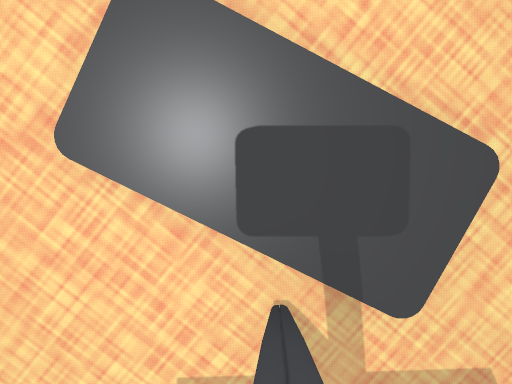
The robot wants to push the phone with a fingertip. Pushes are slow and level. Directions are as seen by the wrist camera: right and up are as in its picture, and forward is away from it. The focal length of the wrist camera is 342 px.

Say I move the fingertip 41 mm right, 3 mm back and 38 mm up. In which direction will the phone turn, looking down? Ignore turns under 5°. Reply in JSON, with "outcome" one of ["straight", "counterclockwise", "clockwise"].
{"outcome": "counterclockwise"}
